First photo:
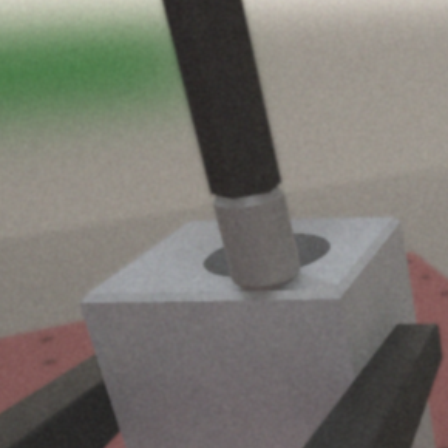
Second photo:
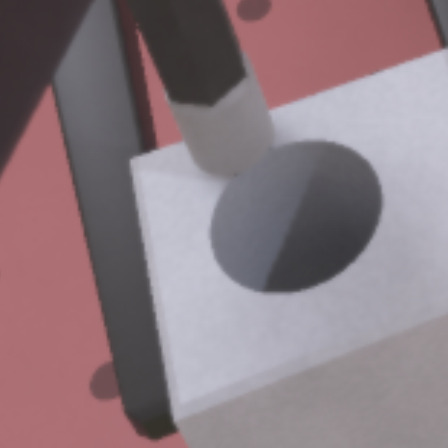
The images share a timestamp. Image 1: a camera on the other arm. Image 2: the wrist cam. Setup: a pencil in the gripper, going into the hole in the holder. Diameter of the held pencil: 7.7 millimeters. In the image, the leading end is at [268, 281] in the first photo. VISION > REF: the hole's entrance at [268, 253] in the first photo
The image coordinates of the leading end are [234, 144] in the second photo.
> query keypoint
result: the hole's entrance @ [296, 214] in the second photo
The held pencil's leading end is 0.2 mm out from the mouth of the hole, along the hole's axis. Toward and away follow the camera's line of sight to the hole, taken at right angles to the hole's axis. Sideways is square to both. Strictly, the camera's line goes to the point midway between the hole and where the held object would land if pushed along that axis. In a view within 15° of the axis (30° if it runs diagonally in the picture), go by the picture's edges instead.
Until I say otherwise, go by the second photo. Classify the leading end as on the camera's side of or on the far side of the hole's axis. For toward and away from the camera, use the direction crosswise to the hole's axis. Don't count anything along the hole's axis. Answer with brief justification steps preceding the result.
The second photo: leading end at [234, 144], hole at [296, 214]
The first photo: leading end at [268, 281], hole at [268, 253]
Let g be the gap along the axis, d the offset away from the second photo's camera, and s the offset to the right in the second photo
s ≈ -2.6 mm
In the second photo it looks 8.2 mm out along the axis: 0.55 g + 0.83 d + 0.01 s = 8.2
In the first photo it looks -3.2 mm out along the axis: 0.94 g - 0.31 d + 0.11 s = -3.2
Solving: g = 0.1 mm, d = 9.8 mm
So: Far side
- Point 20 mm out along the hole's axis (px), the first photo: [234, 98]
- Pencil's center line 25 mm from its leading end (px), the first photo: [219, 68]
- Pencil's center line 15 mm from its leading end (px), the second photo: [196, 49]
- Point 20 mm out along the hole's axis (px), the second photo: [246, 88]
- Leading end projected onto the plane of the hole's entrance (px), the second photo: [235, 145]
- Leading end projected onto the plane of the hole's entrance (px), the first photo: [268, 282]
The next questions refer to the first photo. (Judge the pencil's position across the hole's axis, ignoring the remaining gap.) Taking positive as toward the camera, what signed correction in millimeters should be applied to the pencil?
-10.1 mm
